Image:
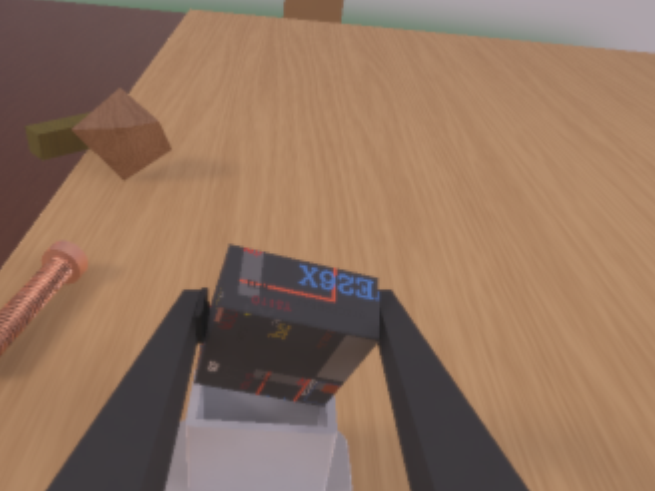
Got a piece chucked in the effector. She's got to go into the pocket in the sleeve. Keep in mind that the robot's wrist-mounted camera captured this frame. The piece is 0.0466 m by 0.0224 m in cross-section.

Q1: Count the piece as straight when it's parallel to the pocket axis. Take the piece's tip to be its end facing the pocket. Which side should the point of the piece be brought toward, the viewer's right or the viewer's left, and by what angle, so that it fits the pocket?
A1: The viewer's right, 12°

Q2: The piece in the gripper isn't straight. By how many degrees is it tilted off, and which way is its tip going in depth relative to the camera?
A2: 19°, tip away from the camera

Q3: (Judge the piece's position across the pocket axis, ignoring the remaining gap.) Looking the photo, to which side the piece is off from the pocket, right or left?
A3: Left
